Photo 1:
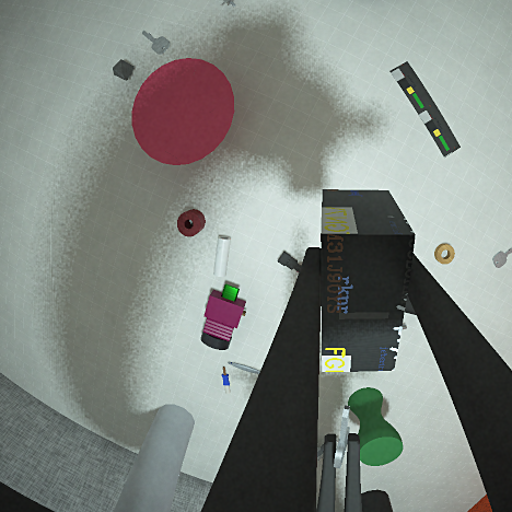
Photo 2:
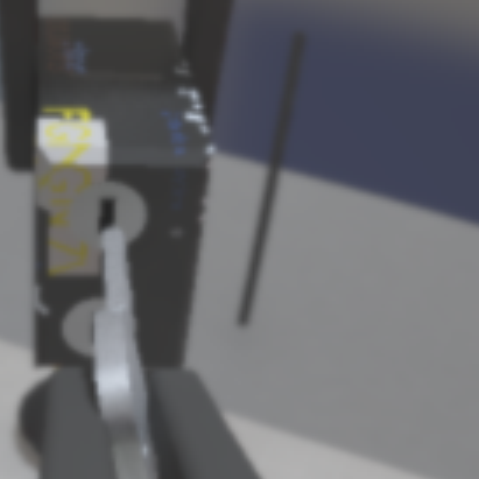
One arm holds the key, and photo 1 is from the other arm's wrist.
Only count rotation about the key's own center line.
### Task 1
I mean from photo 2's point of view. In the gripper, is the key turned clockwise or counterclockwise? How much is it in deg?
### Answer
counterclockwise, 15.0°
